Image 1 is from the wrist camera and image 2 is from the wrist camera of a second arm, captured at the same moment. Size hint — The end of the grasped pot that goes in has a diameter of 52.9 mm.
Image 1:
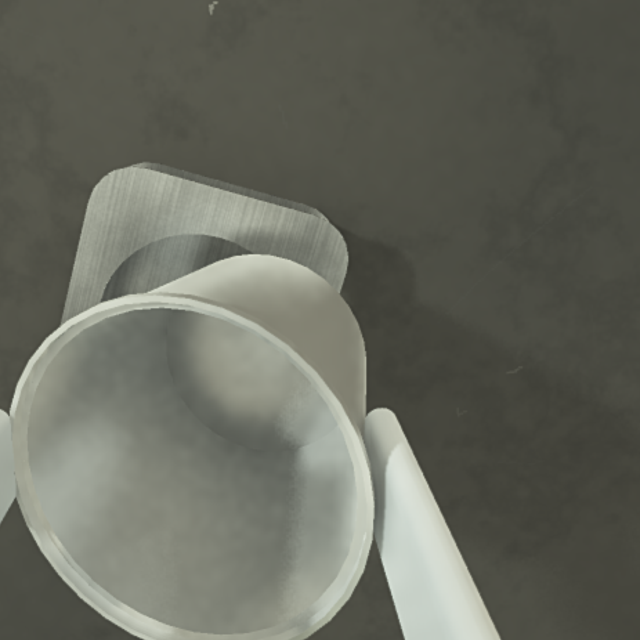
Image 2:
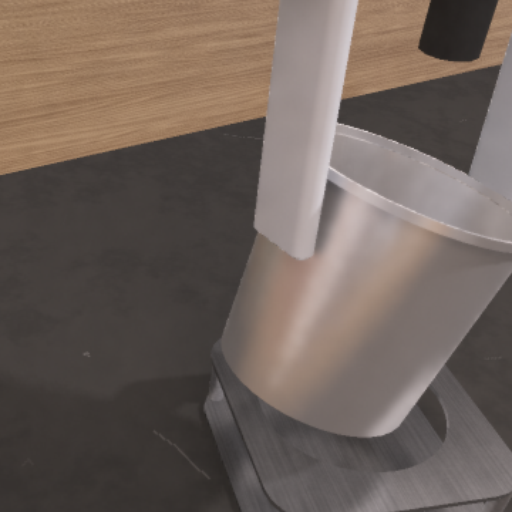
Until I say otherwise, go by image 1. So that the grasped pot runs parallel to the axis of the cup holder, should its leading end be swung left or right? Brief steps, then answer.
Leading end at (260, 356)
50 mm back along its center line: (186, 465)
If it were straight, that would be at (267, 476)
The difference has a component of 81.3 px left
At about 5.99 px/mm, that's 81.3 / 5.99 = 13.6 mm
Its rear end leans asin(13.6 / 50) = 16° that way, so its leading end points right
=> Left
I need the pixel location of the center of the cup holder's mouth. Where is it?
(194, 330)
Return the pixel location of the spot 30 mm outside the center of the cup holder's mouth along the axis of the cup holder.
(182, 376)
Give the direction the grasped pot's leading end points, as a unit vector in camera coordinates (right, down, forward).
[0.27, -0.17, 0.95]
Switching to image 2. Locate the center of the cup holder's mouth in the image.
(352, 401)
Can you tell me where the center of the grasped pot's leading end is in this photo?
(313, 371)
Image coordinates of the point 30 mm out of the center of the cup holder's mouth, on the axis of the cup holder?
(378, 318)
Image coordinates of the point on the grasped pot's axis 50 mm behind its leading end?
(403, 199)
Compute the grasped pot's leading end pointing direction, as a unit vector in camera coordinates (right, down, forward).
[-0.32, 0.77, 0.55]
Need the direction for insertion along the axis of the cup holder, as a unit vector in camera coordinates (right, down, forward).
[-0.08, 0.73, 0.68]
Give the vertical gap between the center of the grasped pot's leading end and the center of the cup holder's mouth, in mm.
17.3 mm
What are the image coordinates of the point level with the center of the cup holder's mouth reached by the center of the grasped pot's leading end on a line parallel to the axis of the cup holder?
(301, 418)
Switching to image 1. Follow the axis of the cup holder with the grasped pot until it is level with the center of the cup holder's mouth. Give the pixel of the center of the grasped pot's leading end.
(258, 332)
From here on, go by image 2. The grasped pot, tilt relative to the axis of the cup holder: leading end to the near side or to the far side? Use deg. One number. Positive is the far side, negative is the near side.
-11
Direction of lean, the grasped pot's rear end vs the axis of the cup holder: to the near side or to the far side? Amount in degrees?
Far side, 11 deg
